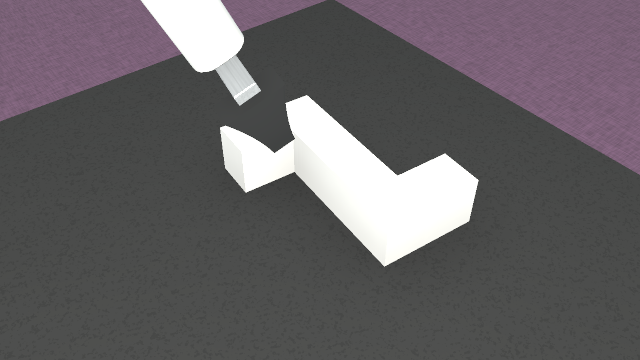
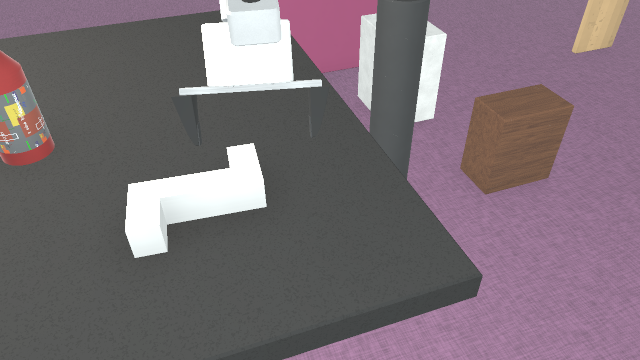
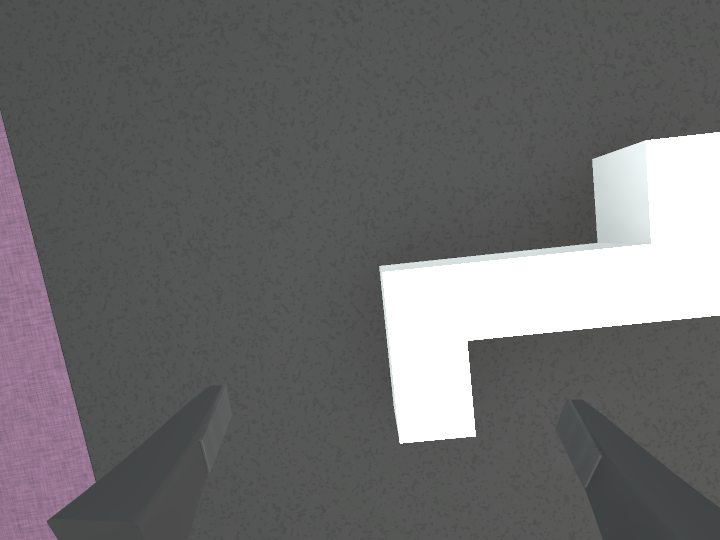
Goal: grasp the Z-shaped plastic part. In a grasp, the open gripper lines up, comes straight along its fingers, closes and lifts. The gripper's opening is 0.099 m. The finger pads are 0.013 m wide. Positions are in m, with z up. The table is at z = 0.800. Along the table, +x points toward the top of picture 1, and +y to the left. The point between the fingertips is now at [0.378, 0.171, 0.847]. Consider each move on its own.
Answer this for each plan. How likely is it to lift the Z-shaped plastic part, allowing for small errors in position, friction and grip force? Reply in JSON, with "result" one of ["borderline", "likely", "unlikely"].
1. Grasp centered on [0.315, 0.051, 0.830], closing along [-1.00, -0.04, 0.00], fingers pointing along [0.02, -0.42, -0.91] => {"result": "unlikely"}
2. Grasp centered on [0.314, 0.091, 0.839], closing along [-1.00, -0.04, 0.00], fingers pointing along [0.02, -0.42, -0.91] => {"result": "unlikely"}
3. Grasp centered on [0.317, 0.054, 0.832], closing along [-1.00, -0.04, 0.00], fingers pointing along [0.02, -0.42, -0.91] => {"result": "unlikely"}
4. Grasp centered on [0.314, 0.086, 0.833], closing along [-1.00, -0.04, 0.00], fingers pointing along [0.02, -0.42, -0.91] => {"result": "unlikely"}
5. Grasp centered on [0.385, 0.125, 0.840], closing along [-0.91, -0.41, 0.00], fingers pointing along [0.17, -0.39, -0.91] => {"result": "unlikely"}
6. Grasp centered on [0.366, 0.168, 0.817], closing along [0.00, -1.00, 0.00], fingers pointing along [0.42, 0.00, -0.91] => {"result": "unlikely"}
